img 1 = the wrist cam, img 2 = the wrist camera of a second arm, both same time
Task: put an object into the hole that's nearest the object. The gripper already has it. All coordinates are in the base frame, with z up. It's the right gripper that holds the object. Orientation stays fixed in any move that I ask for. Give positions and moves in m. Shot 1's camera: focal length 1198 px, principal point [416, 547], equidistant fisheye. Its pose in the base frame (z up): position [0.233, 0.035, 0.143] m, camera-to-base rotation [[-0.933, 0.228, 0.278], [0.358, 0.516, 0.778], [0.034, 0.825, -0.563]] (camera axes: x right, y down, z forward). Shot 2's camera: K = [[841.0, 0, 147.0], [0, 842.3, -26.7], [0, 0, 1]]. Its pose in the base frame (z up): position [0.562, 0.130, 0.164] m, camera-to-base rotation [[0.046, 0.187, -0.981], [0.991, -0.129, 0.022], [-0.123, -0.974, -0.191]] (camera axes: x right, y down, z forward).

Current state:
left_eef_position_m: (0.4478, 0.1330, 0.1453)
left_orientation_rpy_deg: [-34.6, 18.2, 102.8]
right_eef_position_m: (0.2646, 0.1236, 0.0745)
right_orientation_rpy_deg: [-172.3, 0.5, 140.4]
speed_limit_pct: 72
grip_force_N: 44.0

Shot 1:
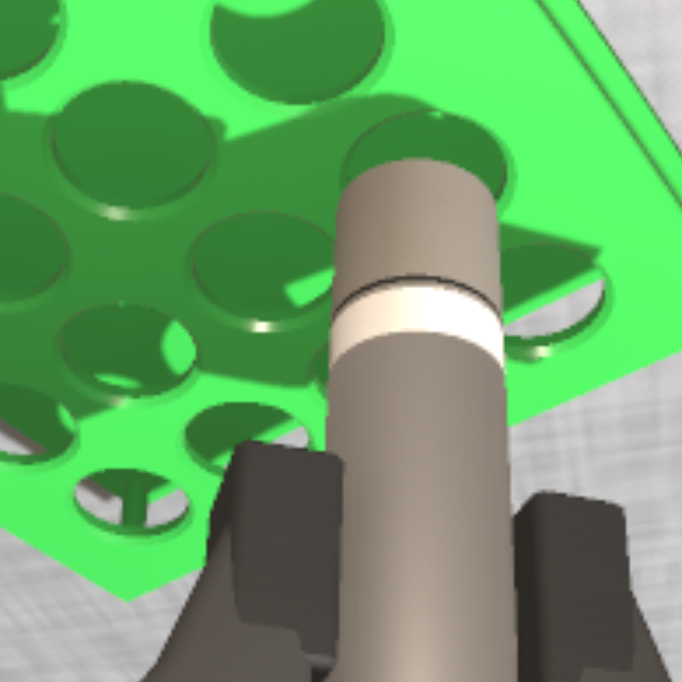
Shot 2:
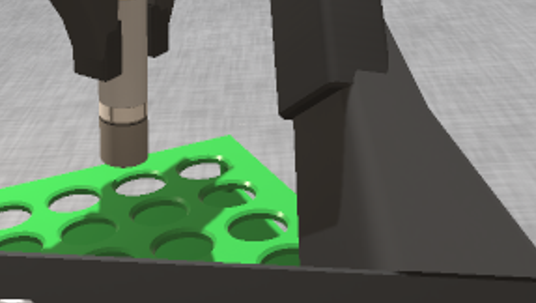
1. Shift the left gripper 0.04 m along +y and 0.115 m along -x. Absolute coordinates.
(0.3328, 0.1730, 0.1453)
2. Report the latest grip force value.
44.0 N
